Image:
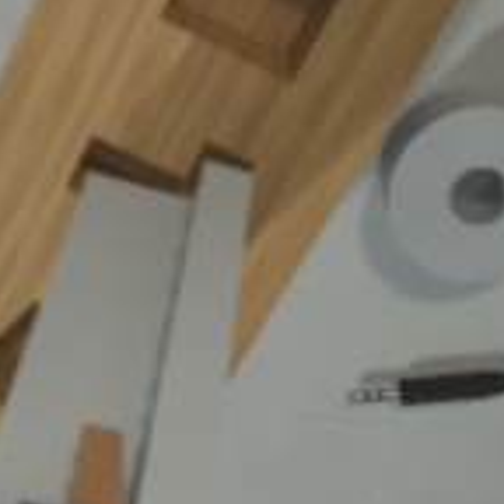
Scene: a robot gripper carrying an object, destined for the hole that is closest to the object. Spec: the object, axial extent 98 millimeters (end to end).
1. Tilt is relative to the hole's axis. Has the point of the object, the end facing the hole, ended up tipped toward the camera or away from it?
Toward the camera

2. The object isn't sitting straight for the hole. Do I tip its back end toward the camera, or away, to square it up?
Toward

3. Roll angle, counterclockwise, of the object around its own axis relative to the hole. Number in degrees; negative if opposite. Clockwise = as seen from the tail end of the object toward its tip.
12

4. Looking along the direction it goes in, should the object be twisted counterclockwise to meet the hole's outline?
No.

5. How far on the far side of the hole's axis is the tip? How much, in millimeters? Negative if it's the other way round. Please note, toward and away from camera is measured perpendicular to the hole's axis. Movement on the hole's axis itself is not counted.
0.8

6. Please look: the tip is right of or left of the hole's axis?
Right

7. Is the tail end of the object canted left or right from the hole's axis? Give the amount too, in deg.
3° left

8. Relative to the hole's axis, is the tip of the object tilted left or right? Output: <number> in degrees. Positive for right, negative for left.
3
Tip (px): (158, 213)
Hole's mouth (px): (149, 195)
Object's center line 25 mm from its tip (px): (139, 288)
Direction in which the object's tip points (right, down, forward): [0.13, -0.56, 0.82]
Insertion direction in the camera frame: [0.05, -0.43, 0.90]
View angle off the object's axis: 32°
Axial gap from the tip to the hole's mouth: 6.1 mm
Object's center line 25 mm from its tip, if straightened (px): (150, 270)
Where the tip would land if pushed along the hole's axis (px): (160, 200)
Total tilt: 10°
